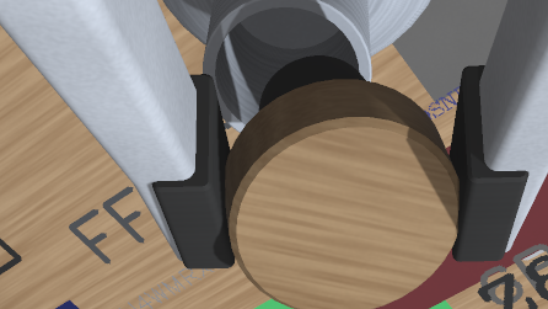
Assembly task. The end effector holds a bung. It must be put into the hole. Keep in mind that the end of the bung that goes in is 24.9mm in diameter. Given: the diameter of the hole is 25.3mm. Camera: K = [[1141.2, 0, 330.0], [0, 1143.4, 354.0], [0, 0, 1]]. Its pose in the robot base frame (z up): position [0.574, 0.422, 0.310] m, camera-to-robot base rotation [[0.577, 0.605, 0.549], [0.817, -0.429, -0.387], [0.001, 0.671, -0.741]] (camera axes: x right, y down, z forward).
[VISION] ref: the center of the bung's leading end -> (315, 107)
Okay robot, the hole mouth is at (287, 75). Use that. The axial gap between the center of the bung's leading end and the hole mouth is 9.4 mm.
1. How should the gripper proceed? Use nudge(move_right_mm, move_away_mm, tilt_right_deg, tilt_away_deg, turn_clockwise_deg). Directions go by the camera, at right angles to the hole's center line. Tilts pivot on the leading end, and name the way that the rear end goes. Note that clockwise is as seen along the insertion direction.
nudge(-5.1, -0.8, -8, 1, 0)

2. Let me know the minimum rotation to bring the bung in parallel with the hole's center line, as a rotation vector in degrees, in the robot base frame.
[7, -4, 0]

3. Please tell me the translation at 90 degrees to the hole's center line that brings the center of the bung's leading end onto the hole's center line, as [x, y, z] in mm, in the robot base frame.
[-3.7, -3.5, 0.0]

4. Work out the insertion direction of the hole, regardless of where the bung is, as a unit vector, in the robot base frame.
[0.00, 0.00, -1.00]

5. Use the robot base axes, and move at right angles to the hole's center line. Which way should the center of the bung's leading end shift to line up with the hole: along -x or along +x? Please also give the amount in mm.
-x, 3.7 mm

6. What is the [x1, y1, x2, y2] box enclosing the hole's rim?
[215, 7, 359, 137]

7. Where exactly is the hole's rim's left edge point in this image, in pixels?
(215, 72)

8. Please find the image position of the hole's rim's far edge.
(285, 137)

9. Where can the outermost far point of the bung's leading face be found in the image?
(313, 156)

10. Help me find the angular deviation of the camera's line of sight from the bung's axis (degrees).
30 deg

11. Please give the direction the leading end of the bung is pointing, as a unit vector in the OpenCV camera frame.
[-0.15, -0.65, 0.74]

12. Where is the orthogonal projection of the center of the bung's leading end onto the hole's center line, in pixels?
(285, 102)

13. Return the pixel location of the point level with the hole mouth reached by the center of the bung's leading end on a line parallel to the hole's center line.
(315, 80)

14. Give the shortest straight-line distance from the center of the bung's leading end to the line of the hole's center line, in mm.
5.1 mm
